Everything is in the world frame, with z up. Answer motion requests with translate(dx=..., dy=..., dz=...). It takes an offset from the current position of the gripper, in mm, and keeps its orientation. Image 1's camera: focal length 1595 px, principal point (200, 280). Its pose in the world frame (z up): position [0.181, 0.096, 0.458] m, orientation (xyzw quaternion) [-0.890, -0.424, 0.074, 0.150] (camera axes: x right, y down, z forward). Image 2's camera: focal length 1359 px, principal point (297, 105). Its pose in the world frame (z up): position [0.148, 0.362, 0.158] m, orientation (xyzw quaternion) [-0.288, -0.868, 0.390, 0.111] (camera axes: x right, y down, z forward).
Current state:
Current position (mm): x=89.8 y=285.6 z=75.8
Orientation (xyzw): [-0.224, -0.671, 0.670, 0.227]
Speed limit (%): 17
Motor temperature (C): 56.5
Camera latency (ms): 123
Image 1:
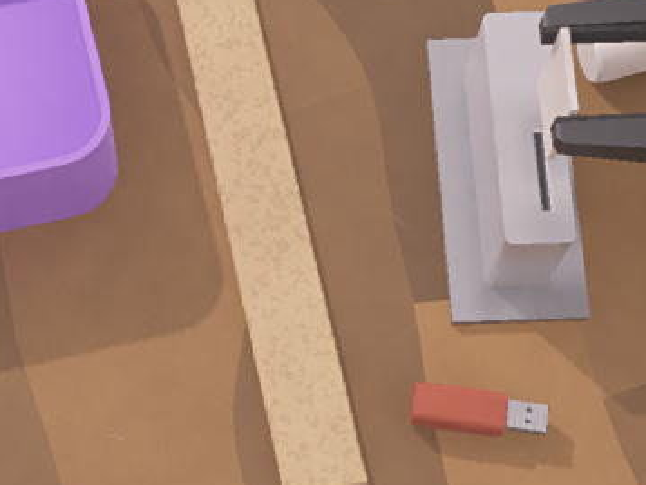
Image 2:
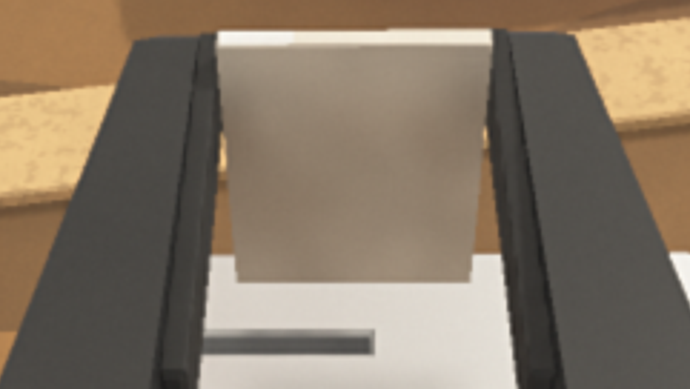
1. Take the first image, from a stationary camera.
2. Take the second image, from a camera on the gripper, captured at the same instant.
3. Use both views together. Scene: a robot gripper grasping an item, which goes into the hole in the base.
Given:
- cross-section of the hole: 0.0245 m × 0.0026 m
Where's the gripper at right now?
x=89.8 y=285.6 z=75.8
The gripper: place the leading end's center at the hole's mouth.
translate(dx=8.4, dy=-6.2, dz=-10.6)
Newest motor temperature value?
56.5 C
